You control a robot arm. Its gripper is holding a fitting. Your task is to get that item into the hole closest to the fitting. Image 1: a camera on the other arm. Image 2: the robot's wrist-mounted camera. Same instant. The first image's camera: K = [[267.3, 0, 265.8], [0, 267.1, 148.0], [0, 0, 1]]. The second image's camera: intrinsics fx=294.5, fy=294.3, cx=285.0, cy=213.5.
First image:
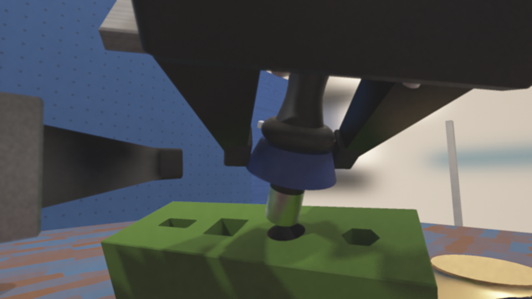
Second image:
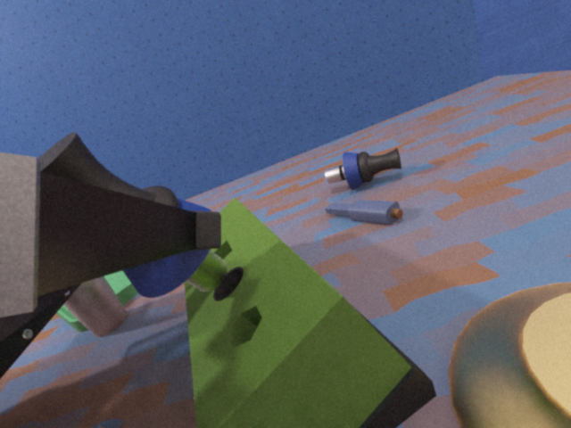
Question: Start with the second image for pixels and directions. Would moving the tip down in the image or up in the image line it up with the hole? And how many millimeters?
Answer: 1.5 mm up

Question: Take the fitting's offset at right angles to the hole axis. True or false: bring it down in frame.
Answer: False

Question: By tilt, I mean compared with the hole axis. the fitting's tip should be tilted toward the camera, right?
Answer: yes

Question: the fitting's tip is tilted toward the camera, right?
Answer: no

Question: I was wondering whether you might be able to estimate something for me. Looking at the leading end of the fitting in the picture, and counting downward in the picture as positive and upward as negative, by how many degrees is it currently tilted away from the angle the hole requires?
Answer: -3°

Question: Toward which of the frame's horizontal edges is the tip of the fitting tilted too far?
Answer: Toward the top edge

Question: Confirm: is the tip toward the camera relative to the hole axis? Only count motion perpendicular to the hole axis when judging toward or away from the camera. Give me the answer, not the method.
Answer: no

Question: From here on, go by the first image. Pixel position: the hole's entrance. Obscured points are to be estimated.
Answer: [286, 231]

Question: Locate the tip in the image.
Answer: [281, 217]

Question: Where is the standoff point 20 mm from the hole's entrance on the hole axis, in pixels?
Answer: [280, 190]

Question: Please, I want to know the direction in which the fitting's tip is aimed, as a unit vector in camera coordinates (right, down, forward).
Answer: [-0.15, 0.95, 0.27]

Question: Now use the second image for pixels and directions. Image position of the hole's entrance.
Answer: [228, 283]

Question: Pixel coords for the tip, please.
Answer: [212, 275]

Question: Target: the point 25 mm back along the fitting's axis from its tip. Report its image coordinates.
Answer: [171, 245]

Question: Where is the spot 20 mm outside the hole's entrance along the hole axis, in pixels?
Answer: [194, 255]

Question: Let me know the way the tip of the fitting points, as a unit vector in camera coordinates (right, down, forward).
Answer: [0.47, 0.59, 0.66]

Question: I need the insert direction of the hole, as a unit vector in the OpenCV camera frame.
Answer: [0.62, 0.67, 0.41]

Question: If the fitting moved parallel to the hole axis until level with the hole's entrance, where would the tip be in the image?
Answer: [225, 285]

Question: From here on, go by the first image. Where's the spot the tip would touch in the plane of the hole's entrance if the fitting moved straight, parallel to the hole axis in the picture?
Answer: [283, 232]
